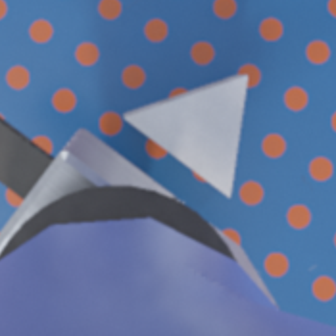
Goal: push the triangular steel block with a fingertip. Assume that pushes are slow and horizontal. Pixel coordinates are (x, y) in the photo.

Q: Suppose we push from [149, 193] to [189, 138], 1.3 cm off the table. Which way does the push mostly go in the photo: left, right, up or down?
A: up

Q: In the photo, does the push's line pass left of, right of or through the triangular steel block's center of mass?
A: Through it

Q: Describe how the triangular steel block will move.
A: It slides along with almost no turn.
